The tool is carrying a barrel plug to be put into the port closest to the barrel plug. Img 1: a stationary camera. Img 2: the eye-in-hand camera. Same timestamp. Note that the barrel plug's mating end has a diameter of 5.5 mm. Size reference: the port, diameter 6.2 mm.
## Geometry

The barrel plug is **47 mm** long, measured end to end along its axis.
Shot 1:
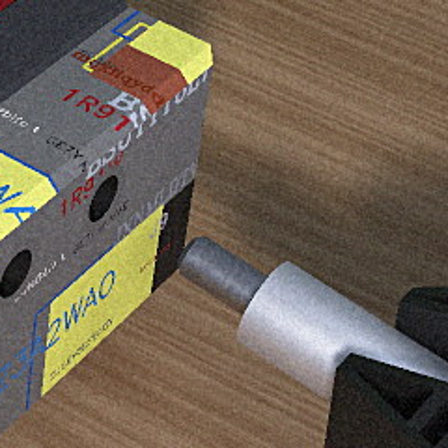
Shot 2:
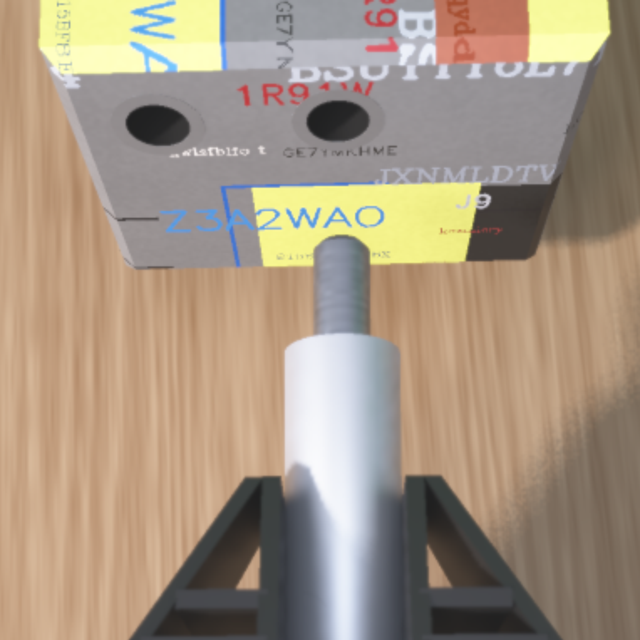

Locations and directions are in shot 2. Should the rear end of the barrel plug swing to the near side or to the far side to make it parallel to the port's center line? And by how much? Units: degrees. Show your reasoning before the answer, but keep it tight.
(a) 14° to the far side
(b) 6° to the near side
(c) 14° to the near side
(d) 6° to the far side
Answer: If it were straight, the barrel plug would be seen about 59° from end-on
It's seen about 65° from end-on
Its rear end leans 65 - 59 = 6° to the far side, so its leading end points to the near side
Answer: b

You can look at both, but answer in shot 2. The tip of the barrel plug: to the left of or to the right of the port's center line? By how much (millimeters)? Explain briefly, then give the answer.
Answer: Leading end at [341, 243], port at [338, 121]
Gap along the axis ≈ 12.3 mm
Pushed straight in, it lands at [338, 130]
Its miss has a component of 0.2 px right
Scale that way ≈ 10.17 px/mm
Offset = 0.2 / 10.17 = 0.0 mm
Answer: 0.0 mm

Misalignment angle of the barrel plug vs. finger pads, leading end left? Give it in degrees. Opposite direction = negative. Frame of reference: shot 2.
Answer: 0

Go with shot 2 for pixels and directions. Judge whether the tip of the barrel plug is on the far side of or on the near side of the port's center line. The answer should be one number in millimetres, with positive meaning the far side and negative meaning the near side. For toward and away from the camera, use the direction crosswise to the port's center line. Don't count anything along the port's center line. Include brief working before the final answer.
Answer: Shot 2: leading end at [341, 243], port at [338, 121]
Shot 1: leading end at [187, 251], port at [103, 198]
Let g be the gap along the axis, d the offset away from shot 2's camera, and s the offset to the right in shot 2
s ≈ 0.0 mm
In shot 2 it looks 10.7 mm out along the axis: 0.8 g + 0.6 d = 10.7
In shot 1 it looks 0.9 mm across the axis (down is positive): 0.71 d - 0.7 s = 0.9
Solving: g = 12.4 mm, d = 1.3 mm
Answer: 1.3

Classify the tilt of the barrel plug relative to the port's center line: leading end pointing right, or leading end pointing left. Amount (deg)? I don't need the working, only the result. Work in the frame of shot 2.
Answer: 1° right
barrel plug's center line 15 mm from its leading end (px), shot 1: [292, 320]
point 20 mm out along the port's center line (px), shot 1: [244, 272]
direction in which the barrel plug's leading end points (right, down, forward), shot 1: [-0.78, -0.50, 0.37]
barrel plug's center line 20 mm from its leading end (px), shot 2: [342, 446]
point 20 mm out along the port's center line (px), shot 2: [342, 309]
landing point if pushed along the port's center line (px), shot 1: [102, 206]

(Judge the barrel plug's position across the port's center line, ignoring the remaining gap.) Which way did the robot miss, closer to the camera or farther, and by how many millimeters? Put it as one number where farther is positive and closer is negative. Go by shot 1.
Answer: +0.9 mm
